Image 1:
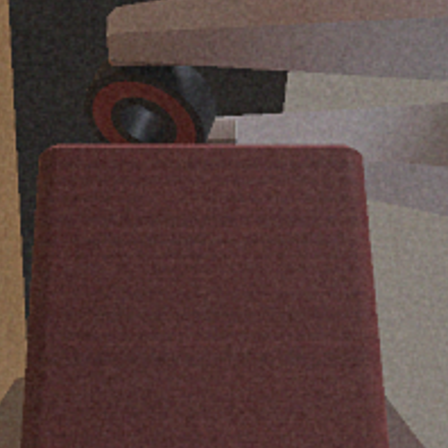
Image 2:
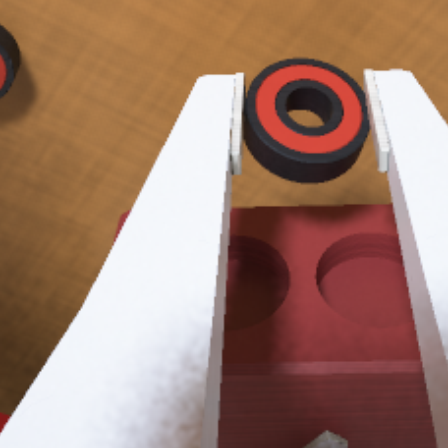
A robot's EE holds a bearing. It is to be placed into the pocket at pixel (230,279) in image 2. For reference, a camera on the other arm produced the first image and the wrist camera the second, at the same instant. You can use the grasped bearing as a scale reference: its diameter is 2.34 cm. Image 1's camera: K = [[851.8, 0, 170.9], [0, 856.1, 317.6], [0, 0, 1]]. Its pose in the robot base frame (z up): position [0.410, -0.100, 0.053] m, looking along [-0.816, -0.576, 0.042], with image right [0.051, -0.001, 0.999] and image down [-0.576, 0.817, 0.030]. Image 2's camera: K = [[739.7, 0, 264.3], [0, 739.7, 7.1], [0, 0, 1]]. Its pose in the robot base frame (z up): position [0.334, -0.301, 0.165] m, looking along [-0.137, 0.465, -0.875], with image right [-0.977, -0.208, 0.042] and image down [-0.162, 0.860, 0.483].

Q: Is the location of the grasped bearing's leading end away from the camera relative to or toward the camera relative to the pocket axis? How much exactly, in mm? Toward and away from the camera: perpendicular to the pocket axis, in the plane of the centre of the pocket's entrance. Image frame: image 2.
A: Away, 9.0 mm
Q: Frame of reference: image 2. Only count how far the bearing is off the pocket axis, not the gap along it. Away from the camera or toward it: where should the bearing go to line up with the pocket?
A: Toward it
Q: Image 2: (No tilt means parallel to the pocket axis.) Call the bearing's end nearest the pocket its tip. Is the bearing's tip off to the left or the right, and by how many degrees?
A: The left, 9°
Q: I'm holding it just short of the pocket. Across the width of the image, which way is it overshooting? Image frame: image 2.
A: To the right.
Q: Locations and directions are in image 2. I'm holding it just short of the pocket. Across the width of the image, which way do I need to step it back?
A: To the left.
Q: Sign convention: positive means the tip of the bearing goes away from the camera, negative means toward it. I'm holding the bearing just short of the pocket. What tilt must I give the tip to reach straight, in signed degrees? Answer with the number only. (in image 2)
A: -19
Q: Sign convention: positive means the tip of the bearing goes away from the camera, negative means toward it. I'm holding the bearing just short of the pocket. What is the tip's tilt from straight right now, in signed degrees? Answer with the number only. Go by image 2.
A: 19
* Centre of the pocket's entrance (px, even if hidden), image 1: (201, 231)
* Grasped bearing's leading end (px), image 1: (143, 124)
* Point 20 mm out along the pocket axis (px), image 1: (199, 120)
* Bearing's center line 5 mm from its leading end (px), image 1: (152, 105)
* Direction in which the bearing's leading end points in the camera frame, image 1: [-0.31, 0.81, -0.49]
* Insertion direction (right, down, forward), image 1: [0.00, 0.93, -0.36]
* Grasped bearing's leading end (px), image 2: (302, 128)
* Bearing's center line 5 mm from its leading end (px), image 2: (307, 113)
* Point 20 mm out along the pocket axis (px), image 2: (224, 203)
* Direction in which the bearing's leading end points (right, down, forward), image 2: [-0.13, 0.68, 0.72]
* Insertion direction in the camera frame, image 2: [0.04, 0.88, 0.47]
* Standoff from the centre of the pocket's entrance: 29.3 mm
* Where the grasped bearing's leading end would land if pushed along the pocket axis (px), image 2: (304, 241)
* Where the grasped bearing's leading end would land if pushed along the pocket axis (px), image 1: (141, 272)
